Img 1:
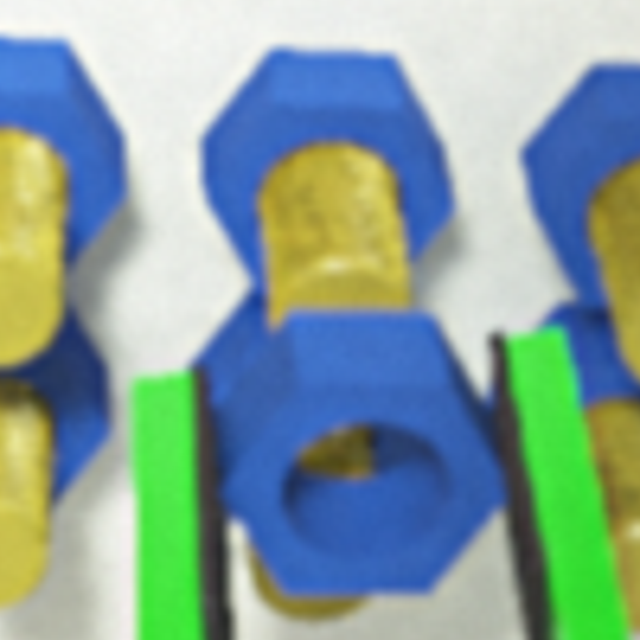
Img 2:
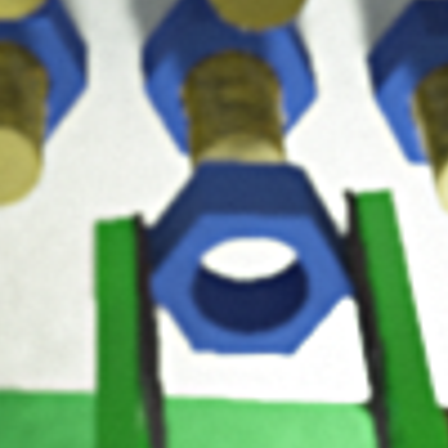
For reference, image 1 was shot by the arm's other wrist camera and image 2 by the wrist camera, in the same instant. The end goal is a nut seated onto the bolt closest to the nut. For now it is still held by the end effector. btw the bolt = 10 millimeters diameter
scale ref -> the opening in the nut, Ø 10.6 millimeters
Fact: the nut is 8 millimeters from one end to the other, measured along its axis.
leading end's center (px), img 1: [353, 413]
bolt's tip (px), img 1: [343, 323]
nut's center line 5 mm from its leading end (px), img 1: [360, 459]
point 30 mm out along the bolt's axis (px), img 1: [376, 616]
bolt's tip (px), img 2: [240, 178]
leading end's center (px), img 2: [246, 229]
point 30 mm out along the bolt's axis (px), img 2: [264, 383]
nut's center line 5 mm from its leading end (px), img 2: [248, 263]
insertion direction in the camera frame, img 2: [-0.04, -0.48, 0.88]
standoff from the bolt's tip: 9.2 mm
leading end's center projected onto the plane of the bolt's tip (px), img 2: [240, 172]
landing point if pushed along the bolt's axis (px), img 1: [344, 331]
